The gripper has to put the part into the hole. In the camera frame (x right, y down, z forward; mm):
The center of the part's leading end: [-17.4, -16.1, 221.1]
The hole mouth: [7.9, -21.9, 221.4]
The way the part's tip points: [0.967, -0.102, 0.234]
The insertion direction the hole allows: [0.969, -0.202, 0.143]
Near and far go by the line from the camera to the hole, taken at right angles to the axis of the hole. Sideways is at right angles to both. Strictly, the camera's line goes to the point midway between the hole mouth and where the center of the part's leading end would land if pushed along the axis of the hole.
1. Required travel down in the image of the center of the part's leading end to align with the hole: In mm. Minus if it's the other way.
-1
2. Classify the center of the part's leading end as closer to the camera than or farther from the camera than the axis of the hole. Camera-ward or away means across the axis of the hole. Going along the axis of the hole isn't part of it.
farther
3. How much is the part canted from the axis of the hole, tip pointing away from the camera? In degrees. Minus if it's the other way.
5
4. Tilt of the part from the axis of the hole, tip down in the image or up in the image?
down
